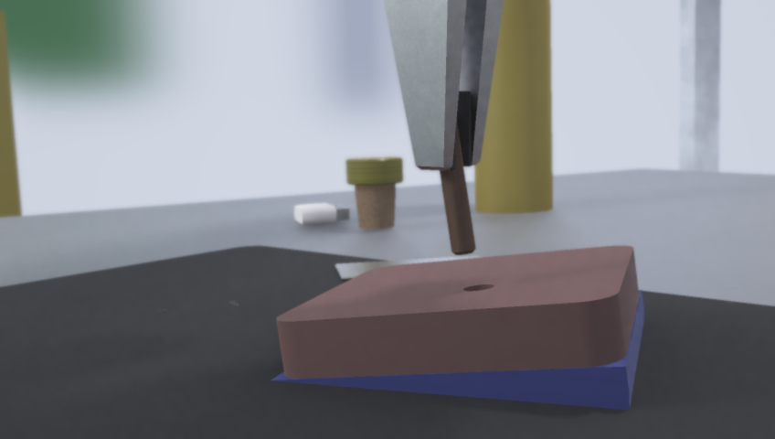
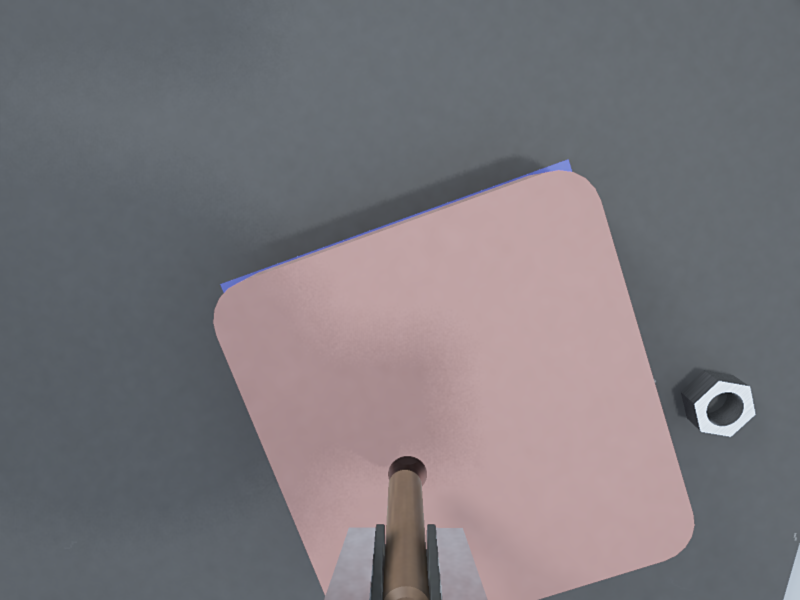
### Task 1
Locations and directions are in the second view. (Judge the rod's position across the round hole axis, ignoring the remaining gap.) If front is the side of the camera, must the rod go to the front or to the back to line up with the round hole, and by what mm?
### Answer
To the back, 2.7 mm.
